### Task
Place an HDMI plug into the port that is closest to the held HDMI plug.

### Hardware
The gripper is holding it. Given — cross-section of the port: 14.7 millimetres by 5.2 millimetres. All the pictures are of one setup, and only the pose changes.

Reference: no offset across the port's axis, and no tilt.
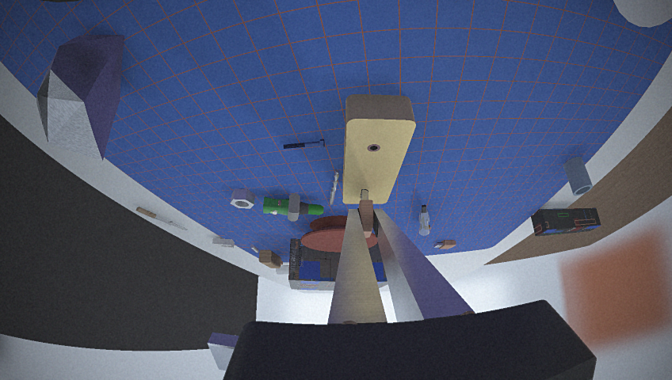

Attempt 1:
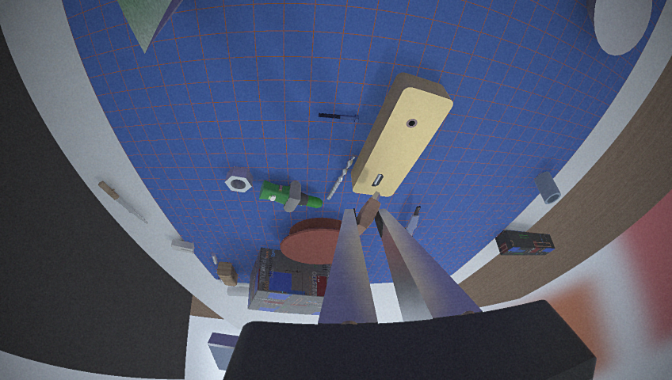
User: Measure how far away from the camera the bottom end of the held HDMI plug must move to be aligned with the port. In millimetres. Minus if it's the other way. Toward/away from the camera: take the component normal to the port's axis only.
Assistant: -4

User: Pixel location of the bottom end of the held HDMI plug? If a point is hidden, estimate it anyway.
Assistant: (375, 196)

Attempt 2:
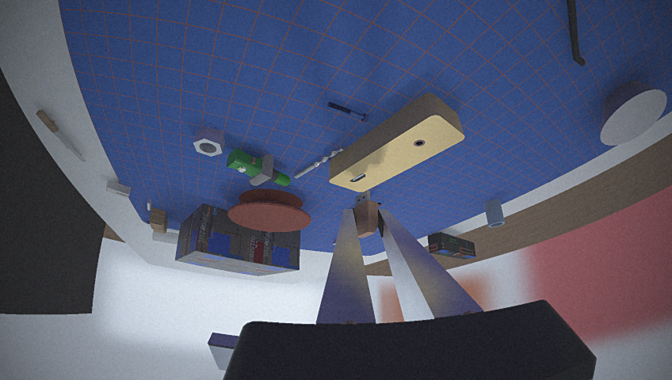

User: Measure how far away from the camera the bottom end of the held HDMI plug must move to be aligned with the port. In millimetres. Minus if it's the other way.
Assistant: -3

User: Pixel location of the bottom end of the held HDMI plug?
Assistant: (363, 193)

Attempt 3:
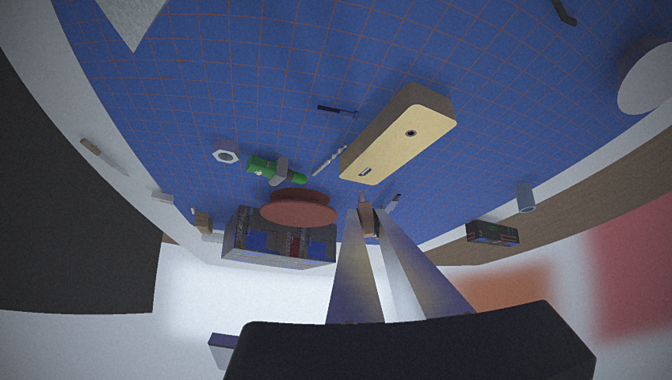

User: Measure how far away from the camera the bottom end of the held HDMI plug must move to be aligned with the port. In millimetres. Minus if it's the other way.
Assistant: 3

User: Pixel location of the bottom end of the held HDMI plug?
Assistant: (361, 193)

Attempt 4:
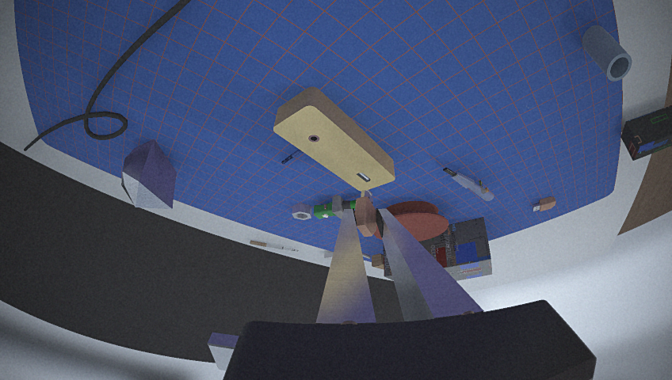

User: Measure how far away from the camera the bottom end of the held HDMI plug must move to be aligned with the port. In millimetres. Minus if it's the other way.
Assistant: 0

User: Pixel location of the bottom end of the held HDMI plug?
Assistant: (368, 195)

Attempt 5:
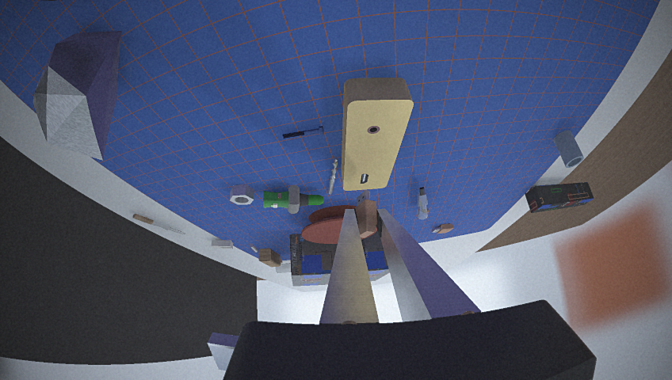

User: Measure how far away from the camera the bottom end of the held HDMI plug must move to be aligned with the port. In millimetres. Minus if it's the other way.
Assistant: -2

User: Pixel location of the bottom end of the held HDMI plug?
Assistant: (363, 194)

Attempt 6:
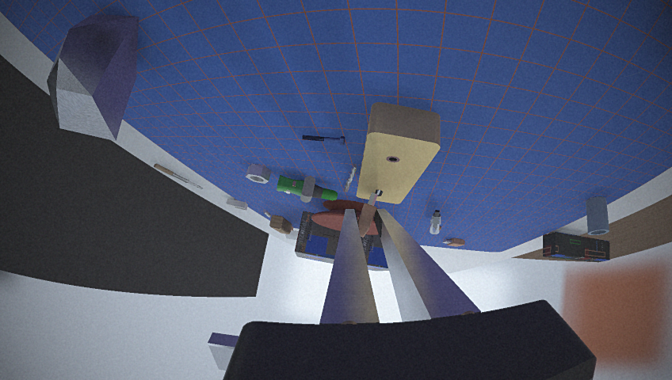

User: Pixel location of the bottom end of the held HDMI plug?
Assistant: (374, 194)

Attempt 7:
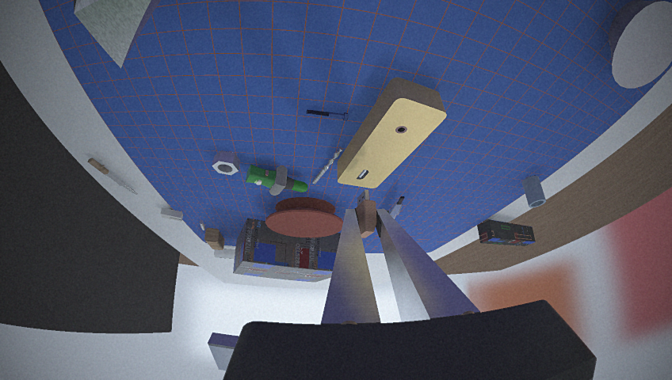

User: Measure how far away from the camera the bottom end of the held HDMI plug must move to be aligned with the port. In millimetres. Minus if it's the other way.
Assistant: 0

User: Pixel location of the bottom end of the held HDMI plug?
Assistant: (363, 194)
